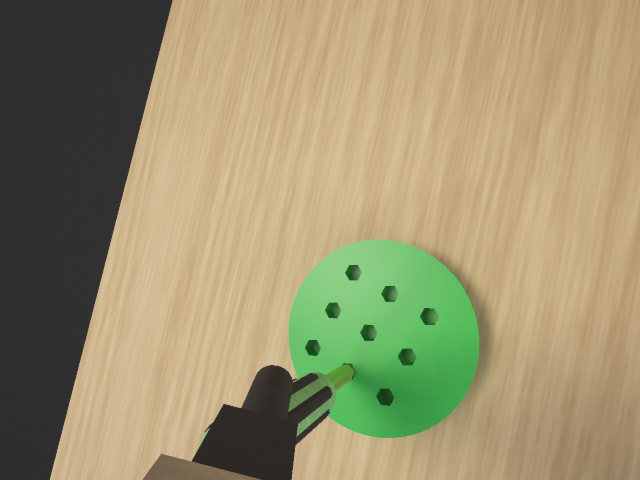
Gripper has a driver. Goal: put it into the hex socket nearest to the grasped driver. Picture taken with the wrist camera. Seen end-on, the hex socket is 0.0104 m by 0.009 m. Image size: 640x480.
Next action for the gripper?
Turn the driver 13.0° clockwise, as seen from its back end. Then slide it straight in.
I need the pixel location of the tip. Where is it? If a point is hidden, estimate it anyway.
(346, 372)
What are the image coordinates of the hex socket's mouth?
(347, 371)
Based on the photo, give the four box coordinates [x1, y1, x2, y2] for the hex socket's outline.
[339, 363, 356, 379]
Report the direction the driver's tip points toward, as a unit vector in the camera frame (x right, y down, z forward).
[0.34, 0.10, 0.94]
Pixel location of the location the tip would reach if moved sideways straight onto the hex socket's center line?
(345, 372)
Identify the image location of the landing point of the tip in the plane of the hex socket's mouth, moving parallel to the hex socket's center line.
(347, 371)
